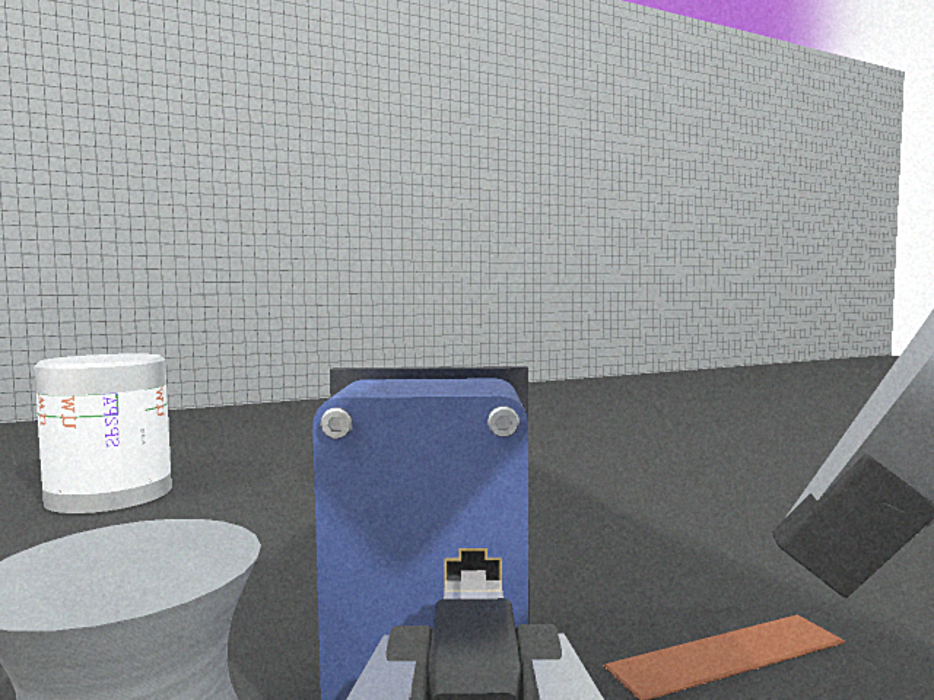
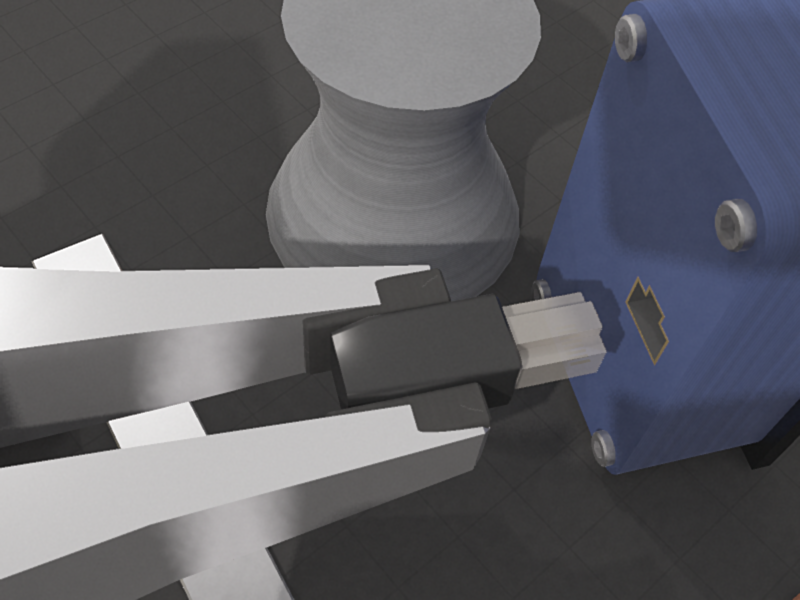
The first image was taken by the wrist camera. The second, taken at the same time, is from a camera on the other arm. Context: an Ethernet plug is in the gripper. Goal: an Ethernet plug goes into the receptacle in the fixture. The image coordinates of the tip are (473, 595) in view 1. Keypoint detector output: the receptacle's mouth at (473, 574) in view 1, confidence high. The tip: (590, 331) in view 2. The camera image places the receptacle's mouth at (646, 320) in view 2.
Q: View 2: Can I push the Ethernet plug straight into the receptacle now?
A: Yes. It's lined up and straight, so push it straight in.
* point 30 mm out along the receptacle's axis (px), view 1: (474, 648)
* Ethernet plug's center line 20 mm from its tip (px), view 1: (473, 648)
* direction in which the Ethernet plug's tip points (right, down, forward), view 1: [0.00, -0.08, 1.00]
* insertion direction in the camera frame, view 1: [-0.01, -0.08, 1.00]
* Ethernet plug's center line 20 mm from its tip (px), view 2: (473, 354)
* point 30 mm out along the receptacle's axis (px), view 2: (474, 355)
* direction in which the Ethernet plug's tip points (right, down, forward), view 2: [0.97, -0.18, 0.19]
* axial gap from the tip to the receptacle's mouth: 10.1 mm
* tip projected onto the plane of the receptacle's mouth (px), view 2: (646, 320)
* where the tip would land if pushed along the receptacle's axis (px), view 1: (473, 574)
